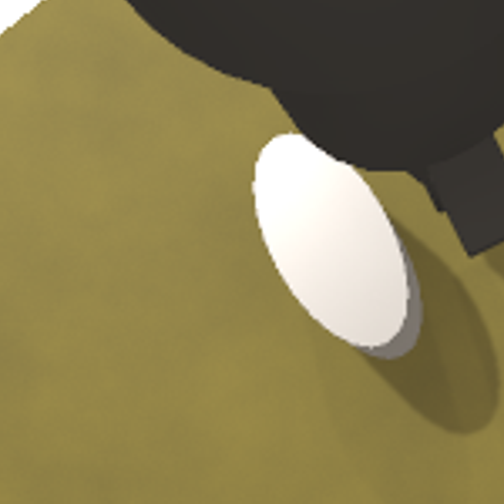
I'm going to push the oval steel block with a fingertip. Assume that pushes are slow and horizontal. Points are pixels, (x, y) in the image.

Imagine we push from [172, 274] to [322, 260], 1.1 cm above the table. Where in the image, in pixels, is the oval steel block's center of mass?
[342, 252]

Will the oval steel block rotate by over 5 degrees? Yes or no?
No
